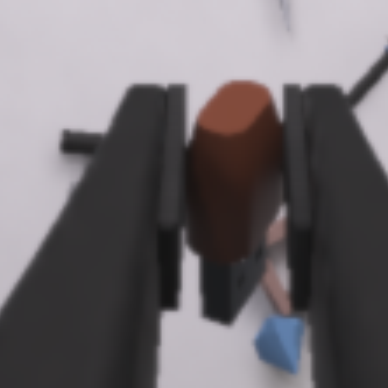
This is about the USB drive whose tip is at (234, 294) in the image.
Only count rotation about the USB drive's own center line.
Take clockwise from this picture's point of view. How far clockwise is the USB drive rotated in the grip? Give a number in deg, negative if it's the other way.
26
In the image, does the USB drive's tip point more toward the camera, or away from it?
Away
